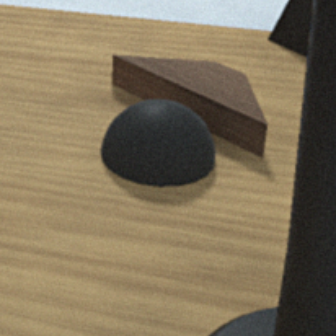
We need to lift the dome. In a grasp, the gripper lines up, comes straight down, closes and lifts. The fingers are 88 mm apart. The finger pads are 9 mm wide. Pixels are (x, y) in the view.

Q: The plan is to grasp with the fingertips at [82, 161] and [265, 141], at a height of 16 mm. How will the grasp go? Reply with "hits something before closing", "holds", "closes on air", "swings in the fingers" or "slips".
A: slips
